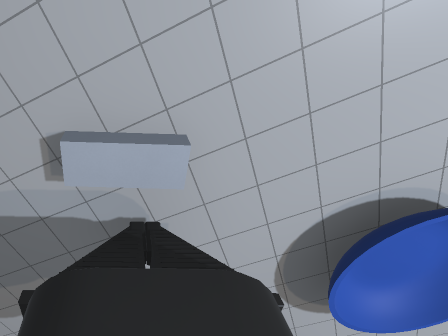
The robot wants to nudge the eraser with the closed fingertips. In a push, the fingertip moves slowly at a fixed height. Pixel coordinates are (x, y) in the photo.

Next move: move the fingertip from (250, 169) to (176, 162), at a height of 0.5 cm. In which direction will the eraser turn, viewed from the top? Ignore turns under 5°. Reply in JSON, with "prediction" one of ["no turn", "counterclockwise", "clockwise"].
{"prediction": "no turn"}
